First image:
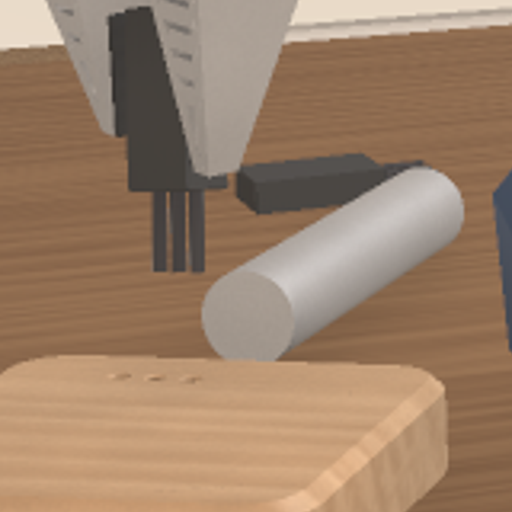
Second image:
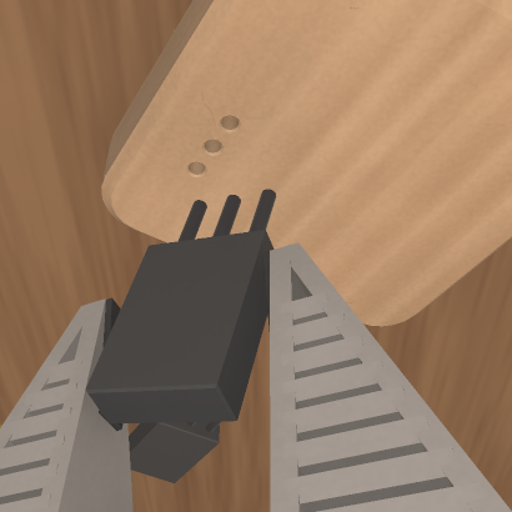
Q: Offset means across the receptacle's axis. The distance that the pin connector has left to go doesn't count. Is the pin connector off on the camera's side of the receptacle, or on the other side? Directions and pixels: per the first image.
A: the camera's side
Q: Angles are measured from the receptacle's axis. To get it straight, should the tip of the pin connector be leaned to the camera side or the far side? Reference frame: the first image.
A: Lean it 11° to the far side.
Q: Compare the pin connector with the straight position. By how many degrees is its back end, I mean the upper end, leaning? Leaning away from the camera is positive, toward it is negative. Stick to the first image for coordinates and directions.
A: +11°
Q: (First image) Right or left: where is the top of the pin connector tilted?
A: right
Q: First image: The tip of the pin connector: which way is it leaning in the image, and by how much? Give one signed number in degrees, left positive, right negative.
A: 2°
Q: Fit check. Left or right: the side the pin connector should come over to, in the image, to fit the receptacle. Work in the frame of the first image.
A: Left
